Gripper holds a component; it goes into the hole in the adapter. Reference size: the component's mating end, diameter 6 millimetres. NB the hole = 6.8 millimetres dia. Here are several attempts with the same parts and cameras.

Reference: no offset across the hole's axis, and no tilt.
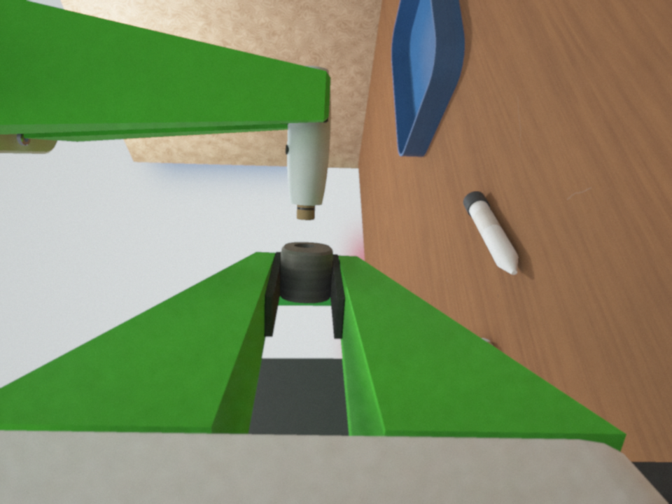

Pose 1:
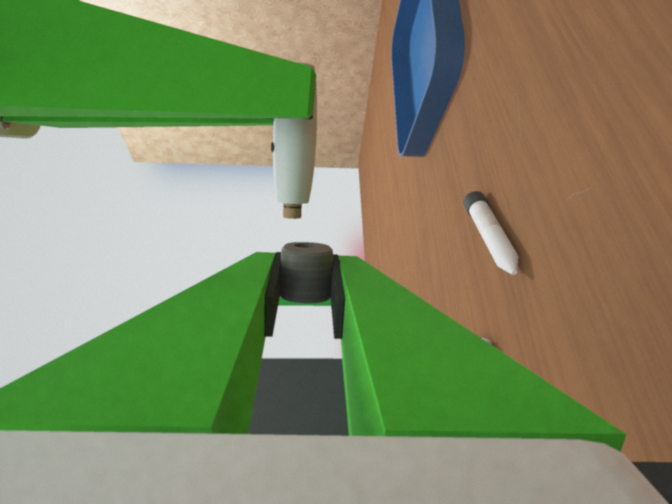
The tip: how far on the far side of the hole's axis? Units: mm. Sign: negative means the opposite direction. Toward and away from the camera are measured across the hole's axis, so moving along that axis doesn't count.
-1
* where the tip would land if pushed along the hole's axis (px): (291, 245)

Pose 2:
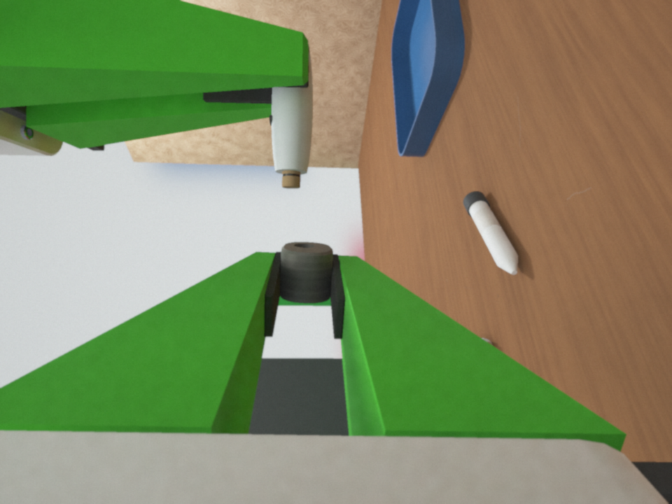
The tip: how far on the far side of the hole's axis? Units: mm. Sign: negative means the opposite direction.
+2
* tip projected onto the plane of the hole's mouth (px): (289, 243)

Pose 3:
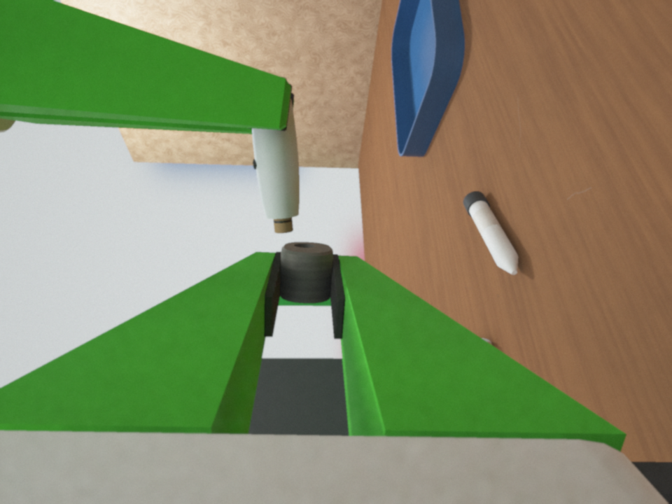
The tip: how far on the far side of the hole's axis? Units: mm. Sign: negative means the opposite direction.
-3
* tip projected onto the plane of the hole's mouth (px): (283, 246)

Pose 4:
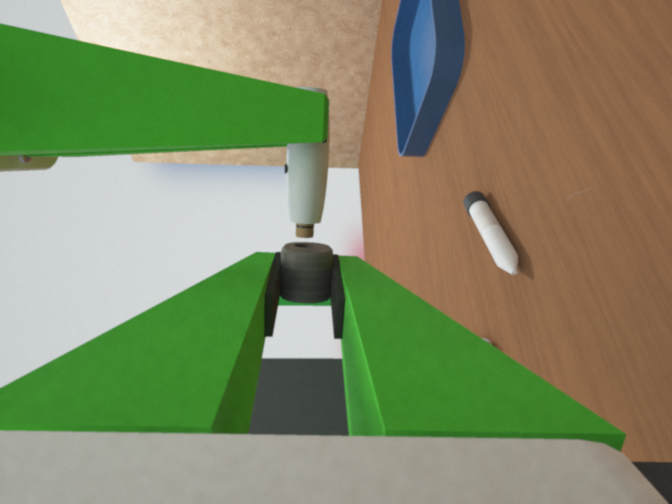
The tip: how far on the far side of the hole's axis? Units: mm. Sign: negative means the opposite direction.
0
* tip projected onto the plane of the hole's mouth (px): (304, 245)

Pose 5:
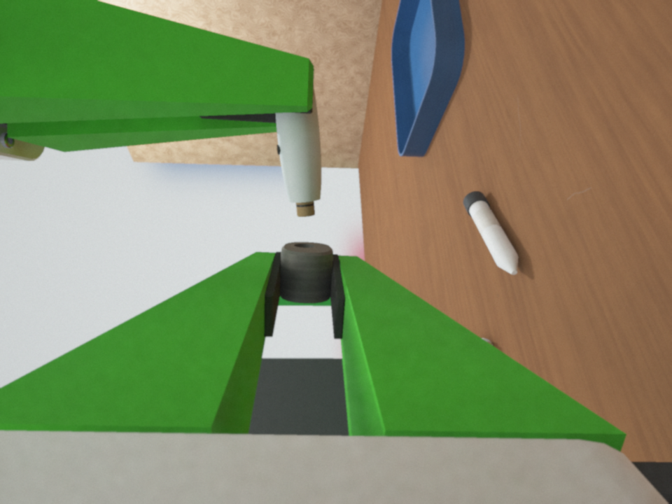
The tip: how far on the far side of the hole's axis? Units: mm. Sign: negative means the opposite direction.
+2
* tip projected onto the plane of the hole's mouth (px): (304, 244)

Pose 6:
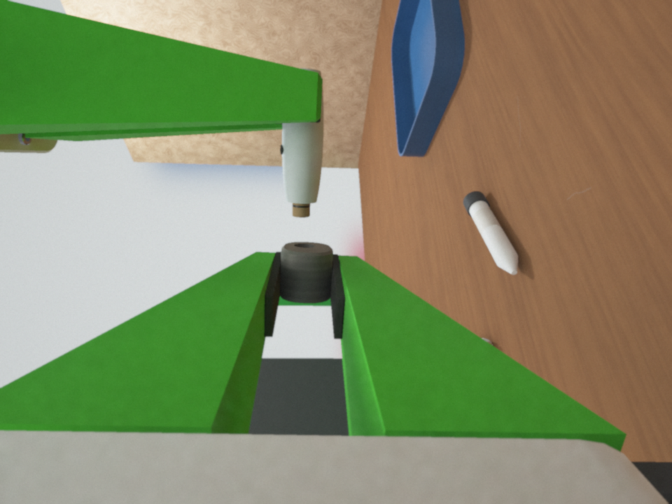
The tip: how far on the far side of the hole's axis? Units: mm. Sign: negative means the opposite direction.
+6
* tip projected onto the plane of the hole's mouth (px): (299, 242)

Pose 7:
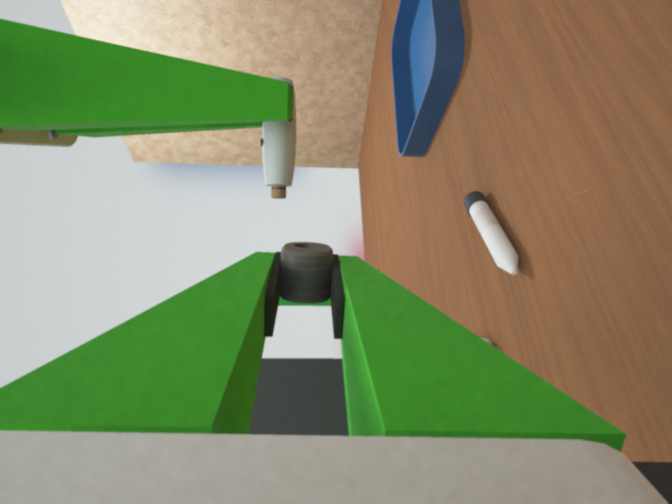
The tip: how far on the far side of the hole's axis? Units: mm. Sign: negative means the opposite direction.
+34
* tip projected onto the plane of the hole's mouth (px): (277, 228)
